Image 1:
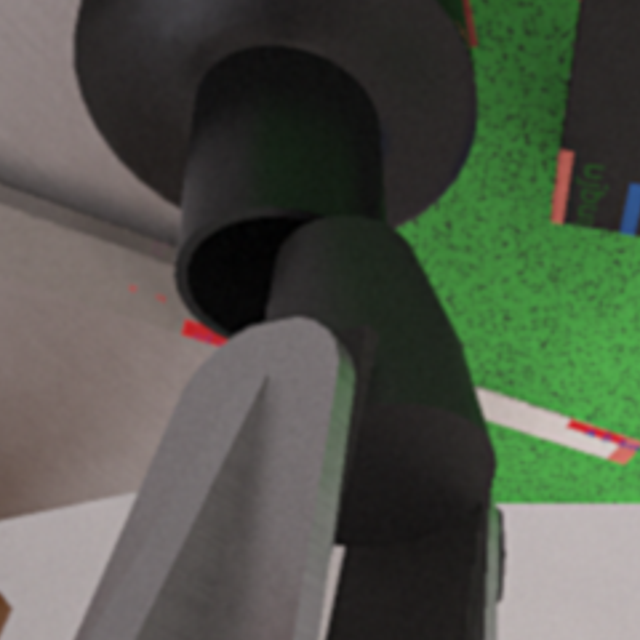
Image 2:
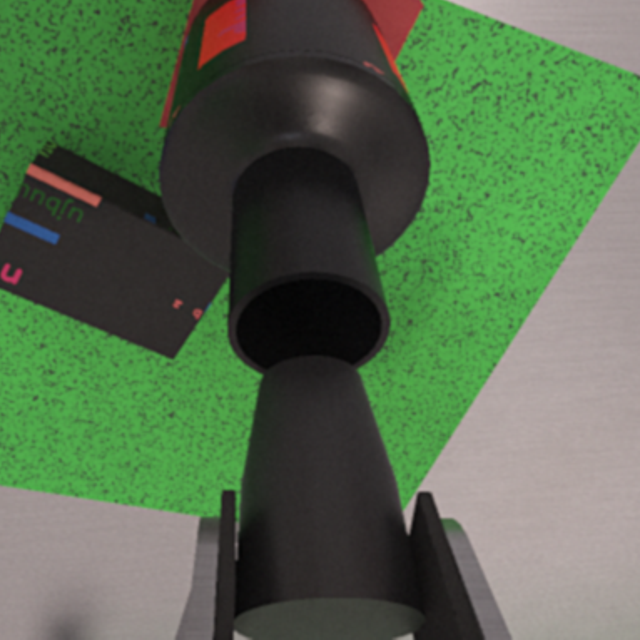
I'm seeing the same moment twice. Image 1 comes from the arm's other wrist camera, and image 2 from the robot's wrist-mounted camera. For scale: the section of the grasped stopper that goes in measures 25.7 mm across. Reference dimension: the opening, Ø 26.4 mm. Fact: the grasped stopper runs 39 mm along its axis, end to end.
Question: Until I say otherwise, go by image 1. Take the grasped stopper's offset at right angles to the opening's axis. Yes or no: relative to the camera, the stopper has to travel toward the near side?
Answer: No
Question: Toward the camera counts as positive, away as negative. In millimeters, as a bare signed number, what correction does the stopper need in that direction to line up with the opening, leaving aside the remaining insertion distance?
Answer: -7
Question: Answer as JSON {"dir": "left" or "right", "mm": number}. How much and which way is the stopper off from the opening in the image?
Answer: {"dir": "right", "mm": 8}
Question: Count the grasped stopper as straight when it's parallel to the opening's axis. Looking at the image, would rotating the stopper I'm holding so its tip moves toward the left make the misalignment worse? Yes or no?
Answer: Yes
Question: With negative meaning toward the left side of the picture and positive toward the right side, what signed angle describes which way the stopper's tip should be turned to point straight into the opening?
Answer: +5°
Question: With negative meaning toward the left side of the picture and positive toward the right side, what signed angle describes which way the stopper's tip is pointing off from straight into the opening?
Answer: -5°
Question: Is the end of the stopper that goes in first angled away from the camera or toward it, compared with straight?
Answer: away
